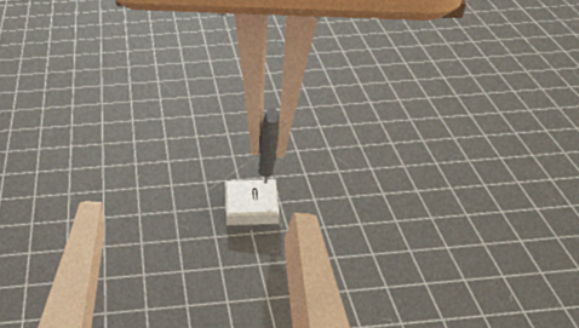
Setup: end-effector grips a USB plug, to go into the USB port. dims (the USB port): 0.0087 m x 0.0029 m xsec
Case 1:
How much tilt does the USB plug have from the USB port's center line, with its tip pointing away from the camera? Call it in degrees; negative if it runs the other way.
-4.0
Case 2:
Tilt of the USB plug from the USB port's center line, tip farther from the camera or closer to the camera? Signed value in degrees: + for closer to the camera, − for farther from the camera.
4.0
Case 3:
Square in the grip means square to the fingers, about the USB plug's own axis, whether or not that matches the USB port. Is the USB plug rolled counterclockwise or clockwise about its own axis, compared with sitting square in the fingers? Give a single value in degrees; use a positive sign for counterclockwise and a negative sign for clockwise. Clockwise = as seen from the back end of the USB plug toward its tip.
4.5
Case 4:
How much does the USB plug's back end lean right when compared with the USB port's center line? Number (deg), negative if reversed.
3.1
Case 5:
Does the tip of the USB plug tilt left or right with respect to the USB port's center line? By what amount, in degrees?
3.1° left
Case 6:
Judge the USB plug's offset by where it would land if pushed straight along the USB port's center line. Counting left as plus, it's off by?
-5.0 mm
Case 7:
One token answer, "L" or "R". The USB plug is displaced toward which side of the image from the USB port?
R
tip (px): (265,178)
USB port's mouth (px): (255,193)
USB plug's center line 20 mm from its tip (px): (268,147)
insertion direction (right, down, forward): [0.11, 0.67, 0.74]
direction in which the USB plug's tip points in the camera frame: [0.05, 0.71, 0.70]
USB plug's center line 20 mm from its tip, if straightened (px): (266,149)
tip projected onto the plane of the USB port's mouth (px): (265,193)
